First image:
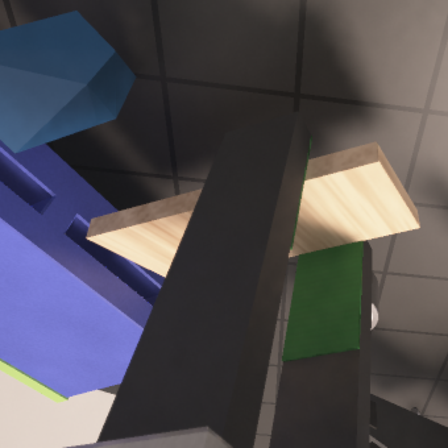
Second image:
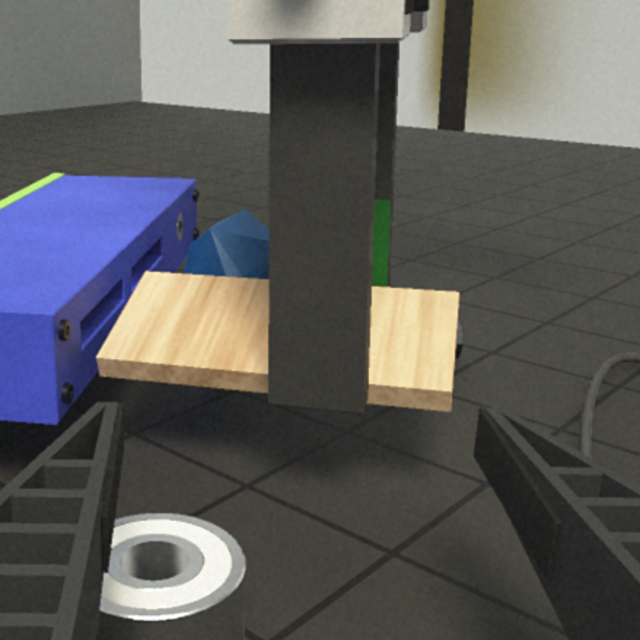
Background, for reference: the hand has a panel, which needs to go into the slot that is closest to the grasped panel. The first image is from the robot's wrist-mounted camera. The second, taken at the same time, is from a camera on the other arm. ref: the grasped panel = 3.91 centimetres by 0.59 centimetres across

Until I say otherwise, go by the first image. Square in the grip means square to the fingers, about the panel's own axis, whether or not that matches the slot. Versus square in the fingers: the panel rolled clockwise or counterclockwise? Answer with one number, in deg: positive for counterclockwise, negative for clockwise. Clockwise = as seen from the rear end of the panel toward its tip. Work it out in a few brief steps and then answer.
Across its tip, its midline runs from [135, 262] to [138, 244]
Square in the fingers, that would run from [133, 261] to [140, 246]
So it's rolled about 17° counterclockwise
=> 17
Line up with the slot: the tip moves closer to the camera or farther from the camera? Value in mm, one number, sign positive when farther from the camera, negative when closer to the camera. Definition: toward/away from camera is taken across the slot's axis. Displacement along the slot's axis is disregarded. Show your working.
The first image: tip at [136, 253], slot at [120, 265]
The second image: tip at [123, 320], slot at [104, 310]
Let g be the gap along the axis, d the offset away from the first image's camera, and s the offset downward in the first image
s ≈ -1.7 mm
In the first image it looks 5.0 mm out along the axis: 0.71 g + 0.7 d = 5.0
In the second image it looks 5.1 mm out along the axis: 0.96 g - 0.09 d - 0.26 s = 5.1
Solving: g = 5.0 mm, d = 2.0 mm
=> -2.0
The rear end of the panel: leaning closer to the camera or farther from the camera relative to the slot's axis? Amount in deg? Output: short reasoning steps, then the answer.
Tip at [136, 253]
50 mm back along its center line: [284, 217]
If it were straight, that would be at [276, 204]
The difference has a component of 4.6 px farther from the camera
At about 1.69 px/mm, that's 4.6 / 1.69 = 2.7 mm
Its rear end leans asin(2.7 / 50) = 3° that way, so its tip points closer to the camera
=> Farther, 3°
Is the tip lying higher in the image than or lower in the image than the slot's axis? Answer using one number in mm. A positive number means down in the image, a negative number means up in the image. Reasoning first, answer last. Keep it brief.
Tip at [136, 253], slot at [120, 265]
Gap along the axis ≈ 5.1 mm
Pushed straight in, it lands at [124, 258]
Its miss has a component of 5.5 px up in the image
Scale that way ≈ 3.27 px/mm
Offset = 5.5 / 3.27 = 1.7 mm
=> -1.7
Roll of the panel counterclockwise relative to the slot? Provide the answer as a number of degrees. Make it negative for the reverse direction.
17
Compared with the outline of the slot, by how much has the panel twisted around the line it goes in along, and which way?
Anticlockwise, 17°.
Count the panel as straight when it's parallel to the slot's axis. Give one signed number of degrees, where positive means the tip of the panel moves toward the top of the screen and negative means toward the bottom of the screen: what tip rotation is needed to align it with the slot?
-5
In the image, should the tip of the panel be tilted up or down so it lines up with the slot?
down
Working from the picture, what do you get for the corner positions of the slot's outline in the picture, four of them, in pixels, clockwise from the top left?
[77, 215], [166, 292], [159, 309], [66, 232]
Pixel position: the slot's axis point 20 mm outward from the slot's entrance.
[172, 247]
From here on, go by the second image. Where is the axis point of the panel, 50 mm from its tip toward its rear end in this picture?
[311, 336]
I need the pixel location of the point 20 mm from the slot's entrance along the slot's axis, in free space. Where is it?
[178, 314]
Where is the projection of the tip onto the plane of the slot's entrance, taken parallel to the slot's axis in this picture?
[104, 319]
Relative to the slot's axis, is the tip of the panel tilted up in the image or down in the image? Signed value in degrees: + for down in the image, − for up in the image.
-1
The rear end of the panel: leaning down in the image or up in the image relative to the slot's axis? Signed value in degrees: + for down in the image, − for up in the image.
1
